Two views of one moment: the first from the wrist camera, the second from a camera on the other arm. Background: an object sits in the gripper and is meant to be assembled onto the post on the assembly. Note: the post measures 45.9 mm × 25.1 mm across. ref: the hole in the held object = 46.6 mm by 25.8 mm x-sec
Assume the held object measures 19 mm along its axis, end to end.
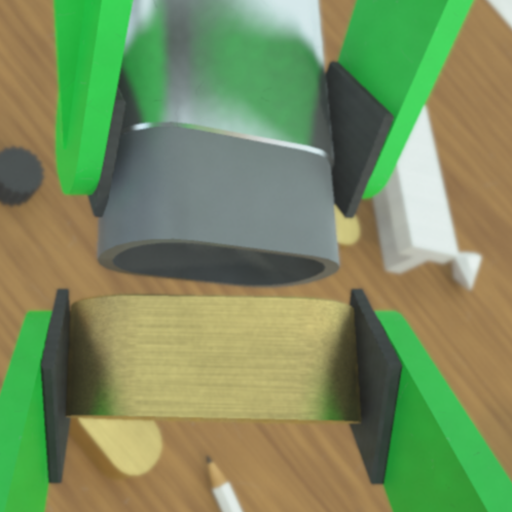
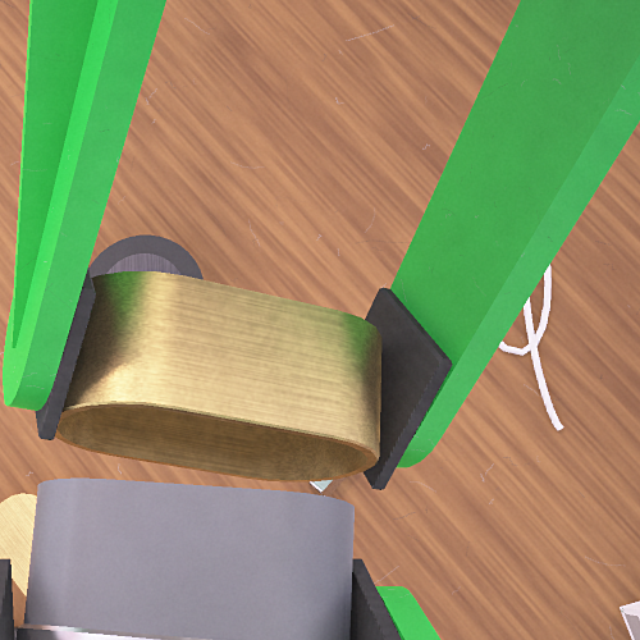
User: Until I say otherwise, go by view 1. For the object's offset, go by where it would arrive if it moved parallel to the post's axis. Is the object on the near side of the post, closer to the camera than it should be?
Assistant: Yes

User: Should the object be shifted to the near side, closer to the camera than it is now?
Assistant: No

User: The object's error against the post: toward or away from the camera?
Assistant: Toward

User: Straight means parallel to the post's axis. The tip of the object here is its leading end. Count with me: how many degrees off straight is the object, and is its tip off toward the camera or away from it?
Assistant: 3 degrees, toward the camera.

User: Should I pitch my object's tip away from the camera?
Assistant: Yes.

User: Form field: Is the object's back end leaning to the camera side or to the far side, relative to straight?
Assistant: The back end leans 3° to the far side.

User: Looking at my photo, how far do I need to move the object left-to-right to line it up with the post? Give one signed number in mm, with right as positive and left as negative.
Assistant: +2.2 mm

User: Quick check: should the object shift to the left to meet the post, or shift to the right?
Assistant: It should shift to the right.
